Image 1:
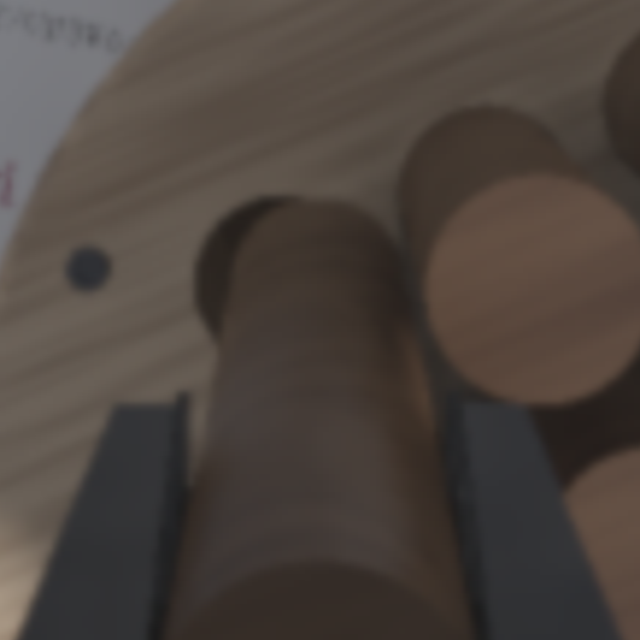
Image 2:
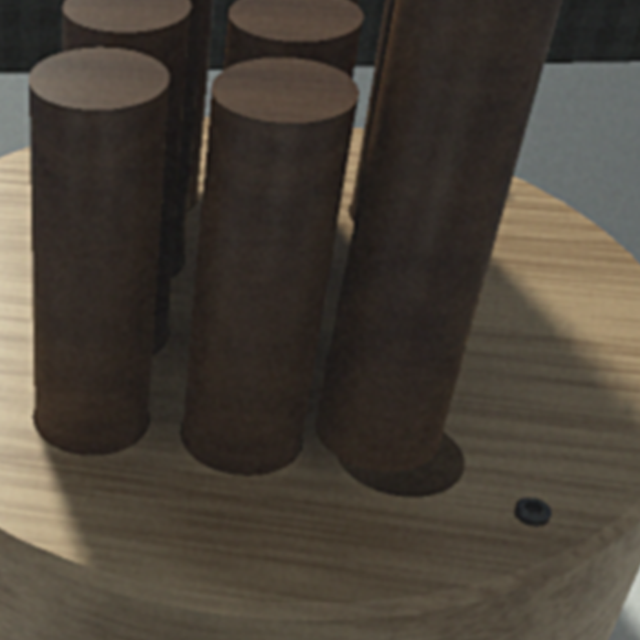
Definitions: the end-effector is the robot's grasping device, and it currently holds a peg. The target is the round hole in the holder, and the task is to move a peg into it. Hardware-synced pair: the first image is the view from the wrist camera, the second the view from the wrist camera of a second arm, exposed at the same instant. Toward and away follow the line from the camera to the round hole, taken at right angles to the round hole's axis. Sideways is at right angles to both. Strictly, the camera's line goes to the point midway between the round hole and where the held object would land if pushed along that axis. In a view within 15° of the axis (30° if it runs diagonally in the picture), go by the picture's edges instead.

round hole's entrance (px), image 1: (281, 283)
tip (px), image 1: (318, 284)
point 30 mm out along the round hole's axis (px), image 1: (274, 351)
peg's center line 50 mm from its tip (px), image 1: (318, 444)
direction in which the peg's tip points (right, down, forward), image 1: [0.00, -0.07, 1.00]
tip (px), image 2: (376, 432)
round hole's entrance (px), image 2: (399, 455)
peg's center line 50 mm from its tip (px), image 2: (464, 55)
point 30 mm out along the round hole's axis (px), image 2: (446, 256)
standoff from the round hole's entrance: 2.5 mm
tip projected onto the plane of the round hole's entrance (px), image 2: (373, 446)
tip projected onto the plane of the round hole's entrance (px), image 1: (318, 279)

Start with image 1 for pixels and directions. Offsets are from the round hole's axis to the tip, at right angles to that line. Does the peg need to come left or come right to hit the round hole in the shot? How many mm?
Left, 3.4 mm

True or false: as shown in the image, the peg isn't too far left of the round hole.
True

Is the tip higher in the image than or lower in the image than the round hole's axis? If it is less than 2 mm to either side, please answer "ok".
ok

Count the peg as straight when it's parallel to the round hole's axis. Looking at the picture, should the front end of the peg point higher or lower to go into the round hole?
lower

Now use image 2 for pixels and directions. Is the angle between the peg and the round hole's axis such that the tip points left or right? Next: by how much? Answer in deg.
left, 1 deg
